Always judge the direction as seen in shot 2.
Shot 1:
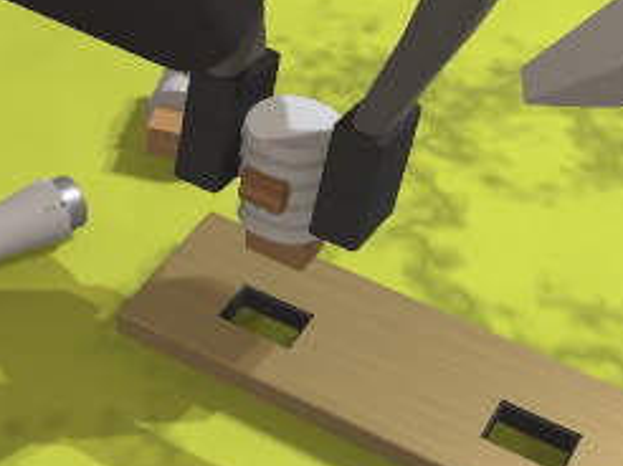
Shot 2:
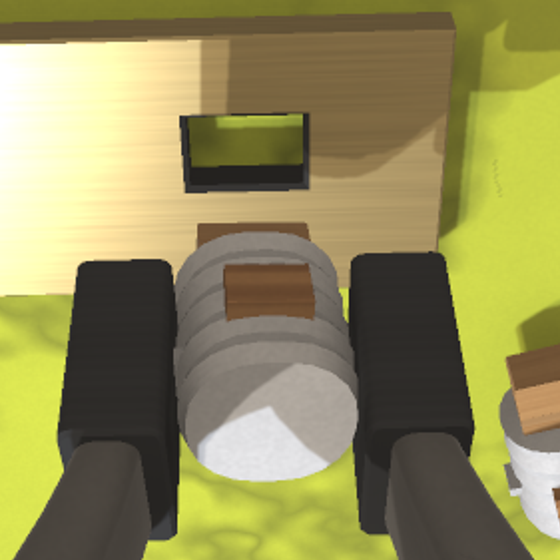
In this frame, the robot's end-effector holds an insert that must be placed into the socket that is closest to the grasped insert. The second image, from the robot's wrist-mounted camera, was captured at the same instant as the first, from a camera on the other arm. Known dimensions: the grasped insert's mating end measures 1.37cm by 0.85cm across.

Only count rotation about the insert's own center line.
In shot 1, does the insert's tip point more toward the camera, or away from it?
Away
